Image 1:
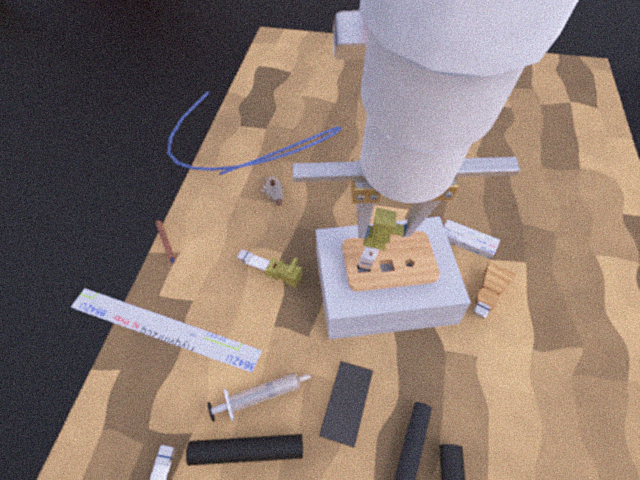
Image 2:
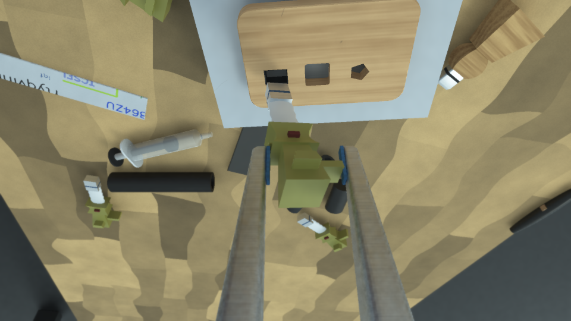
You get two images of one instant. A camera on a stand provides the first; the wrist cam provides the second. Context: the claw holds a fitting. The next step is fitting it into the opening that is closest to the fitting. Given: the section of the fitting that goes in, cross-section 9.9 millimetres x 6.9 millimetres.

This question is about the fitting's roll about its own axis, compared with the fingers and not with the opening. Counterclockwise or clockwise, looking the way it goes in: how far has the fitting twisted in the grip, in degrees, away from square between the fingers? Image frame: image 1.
clockwise, 11 degrees
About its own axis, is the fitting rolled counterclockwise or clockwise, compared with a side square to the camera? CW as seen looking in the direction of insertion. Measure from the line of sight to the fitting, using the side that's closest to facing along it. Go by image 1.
counterclockwise
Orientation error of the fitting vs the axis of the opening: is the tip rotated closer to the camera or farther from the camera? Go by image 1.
closer
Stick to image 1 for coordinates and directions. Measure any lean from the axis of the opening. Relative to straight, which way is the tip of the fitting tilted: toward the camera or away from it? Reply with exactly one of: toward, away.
toward
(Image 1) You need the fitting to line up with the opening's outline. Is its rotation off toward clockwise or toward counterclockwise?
It's off toward clockwise.
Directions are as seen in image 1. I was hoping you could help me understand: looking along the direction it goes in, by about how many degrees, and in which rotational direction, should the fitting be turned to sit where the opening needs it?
15° counterclockwise
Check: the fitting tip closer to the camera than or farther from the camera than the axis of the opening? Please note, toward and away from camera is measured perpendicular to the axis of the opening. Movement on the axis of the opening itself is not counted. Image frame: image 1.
closer
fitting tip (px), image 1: (364, 265)
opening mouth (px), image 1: (363, 268)
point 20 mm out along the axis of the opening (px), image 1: (365, 255)
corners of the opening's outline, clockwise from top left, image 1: (357, 265), (369, 264), (370, 271), (358, 272)
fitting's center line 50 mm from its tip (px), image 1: (380, 229)
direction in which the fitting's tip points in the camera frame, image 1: [-0.16, 0.59, 0.79]
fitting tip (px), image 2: (276, 88)
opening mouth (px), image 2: (276, 77)
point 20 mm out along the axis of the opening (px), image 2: (275, 101)
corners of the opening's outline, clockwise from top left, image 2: (264, 71), (286, 70), (287, 83), (266, 84)
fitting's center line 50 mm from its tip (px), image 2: (295, 163)
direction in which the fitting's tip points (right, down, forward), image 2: [-0.17, -0.71, 0.68]
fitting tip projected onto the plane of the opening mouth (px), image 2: (276, 80)
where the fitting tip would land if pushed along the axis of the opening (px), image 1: (364, 269)
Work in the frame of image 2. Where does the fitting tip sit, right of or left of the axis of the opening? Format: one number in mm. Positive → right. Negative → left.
0.3
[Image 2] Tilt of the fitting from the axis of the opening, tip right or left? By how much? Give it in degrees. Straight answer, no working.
left, 10°
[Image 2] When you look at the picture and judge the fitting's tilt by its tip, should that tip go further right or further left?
The tip should go further right.
